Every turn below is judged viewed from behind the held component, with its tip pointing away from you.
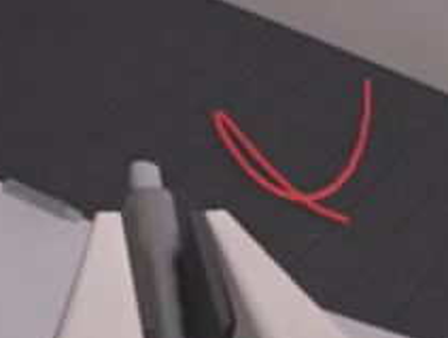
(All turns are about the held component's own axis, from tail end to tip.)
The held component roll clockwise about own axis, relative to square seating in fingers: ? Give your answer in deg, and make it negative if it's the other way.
16
